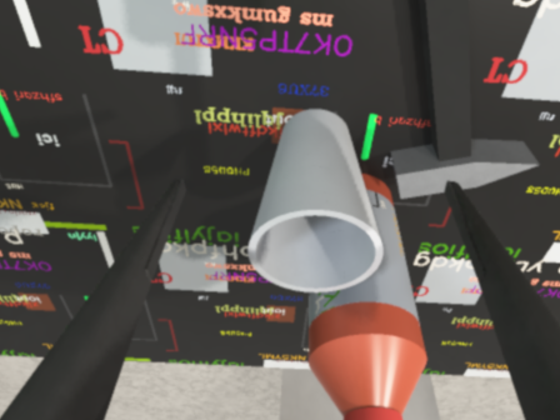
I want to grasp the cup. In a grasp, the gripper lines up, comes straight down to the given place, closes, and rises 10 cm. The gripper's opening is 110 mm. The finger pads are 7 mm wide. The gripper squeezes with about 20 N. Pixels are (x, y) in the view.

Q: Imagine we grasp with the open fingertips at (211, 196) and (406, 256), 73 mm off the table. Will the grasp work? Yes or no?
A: Yes
